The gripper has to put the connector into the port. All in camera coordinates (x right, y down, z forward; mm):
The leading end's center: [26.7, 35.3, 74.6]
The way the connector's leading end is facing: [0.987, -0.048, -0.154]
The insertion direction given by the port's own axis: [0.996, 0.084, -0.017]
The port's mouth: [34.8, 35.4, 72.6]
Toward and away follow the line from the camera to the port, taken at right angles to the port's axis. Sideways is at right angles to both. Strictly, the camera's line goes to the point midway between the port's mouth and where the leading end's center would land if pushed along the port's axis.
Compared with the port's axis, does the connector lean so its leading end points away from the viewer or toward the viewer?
Toward

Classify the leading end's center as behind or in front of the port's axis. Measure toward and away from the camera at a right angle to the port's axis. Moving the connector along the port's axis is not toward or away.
Behind

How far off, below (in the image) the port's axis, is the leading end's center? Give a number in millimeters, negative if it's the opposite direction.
0

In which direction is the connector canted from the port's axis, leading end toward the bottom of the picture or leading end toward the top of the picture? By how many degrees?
Up, 4 deg
